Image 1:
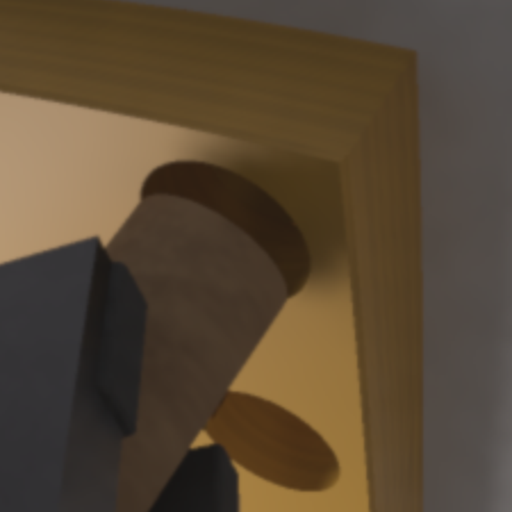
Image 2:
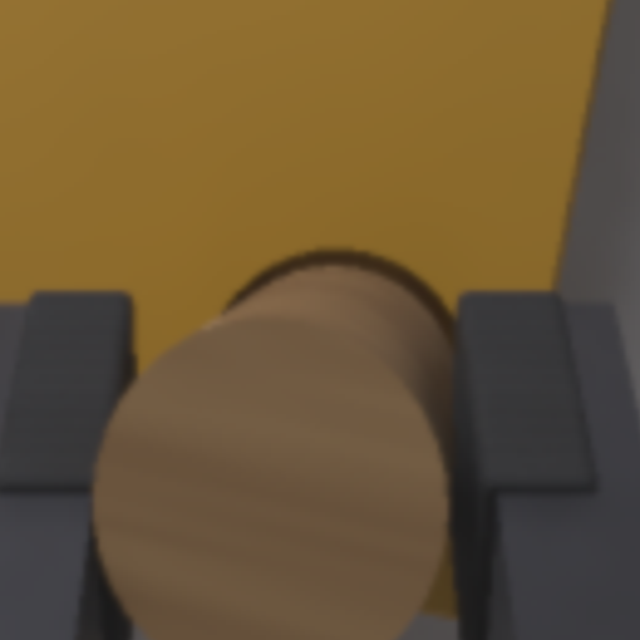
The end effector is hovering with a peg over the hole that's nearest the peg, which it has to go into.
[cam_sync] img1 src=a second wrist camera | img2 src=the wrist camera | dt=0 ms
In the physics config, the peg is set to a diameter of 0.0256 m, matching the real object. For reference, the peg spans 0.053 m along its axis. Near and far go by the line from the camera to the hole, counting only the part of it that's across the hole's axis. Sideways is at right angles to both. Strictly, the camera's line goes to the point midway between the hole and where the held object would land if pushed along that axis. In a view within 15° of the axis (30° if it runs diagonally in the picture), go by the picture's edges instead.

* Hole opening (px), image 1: [223, 234]
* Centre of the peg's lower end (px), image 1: [210, 256]
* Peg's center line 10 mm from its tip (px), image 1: [172, 309]
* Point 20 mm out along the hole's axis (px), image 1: [154, 333]
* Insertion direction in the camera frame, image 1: [0.46, -0.77, 0.44]
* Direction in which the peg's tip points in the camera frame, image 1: [0.52, -0.80, 0.29]
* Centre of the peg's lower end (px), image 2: [334, 397]
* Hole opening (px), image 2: [336, 386]
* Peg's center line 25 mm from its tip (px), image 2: [308, 437]
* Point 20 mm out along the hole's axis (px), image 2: [341, 443]
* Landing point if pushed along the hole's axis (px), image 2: [333, 386]
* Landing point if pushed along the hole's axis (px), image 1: [223, 236]

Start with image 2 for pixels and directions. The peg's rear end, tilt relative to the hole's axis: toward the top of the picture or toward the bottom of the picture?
Up

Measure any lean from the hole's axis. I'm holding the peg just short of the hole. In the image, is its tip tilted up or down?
Down

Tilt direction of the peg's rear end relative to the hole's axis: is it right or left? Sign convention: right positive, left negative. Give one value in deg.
-6

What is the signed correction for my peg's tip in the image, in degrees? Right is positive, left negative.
-6°
